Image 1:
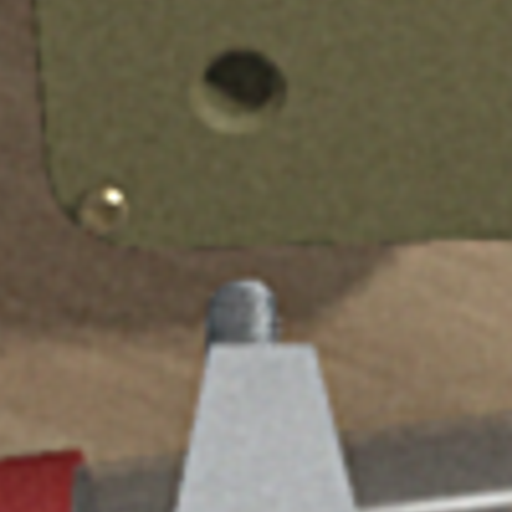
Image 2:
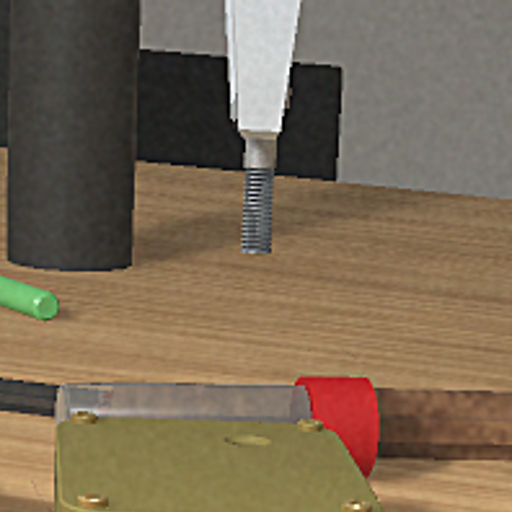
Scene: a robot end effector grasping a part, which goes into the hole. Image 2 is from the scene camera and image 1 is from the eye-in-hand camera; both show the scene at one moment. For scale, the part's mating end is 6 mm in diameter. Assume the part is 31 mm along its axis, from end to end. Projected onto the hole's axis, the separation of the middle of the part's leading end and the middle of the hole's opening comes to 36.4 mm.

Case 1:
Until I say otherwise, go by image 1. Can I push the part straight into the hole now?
Yes. It's lined up and straight, so slide it straight in.
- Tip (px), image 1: (241, 308)
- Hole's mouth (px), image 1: (238, 91)
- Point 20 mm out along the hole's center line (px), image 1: (238, 203)
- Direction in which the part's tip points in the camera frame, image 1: [0.00, -0.47, 0.88]
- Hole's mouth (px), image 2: (247, 440)
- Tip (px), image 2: (256, 252)
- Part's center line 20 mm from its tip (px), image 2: (261, 144)
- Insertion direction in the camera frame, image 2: [-0.07, 0.95, 0.29]
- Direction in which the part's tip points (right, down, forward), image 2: [-0.07, 0.95, 0.29]
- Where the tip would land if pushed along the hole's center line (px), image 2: (246, 441)
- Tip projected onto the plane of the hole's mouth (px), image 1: (239, 90)
